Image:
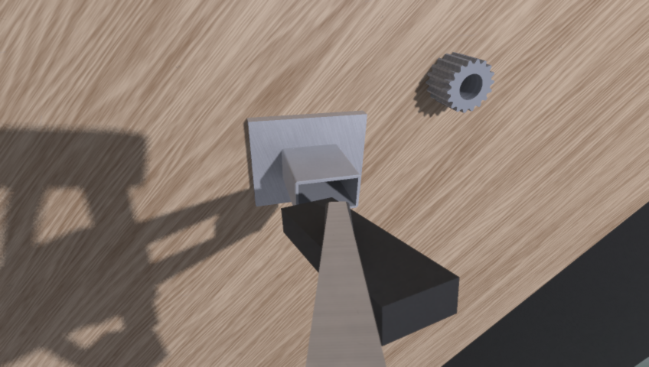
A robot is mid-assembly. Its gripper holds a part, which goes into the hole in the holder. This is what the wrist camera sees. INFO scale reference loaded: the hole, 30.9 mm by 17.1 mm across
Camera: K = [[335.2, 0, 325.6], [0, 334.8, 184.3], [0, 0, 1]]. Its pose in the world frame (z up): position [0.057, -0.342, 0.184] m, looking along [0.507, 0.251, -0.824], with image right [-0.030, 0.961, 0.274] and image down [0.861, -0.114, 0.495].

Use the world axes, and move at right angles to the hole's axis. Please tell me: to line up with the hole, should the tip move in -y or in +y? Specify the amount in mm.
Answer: +y, 13.2 mm
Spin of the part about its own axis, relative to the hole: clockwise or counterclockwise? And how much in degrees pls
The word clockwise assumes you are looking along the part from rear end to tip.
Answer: 0.0°
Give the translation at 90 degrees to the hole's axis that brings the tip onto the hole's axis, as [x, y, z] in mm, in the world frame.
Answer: [-1.7, 13.2, 0.0]
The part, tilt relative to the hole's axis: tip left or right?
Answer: Left
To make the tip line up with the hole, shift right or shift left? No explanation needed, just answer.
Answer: Right
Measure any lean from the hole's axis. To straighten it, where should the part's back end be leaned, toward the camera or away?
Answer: It should be leaned away from the camera.
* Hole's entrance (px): [328, 195]
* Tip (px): [308, 214]
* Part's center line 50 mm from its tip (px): [363, 261]
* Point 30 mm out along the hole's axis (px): [347, 231]
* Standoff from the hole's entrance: 10.9 mm
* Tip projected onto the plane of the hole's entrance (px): [303, 201]
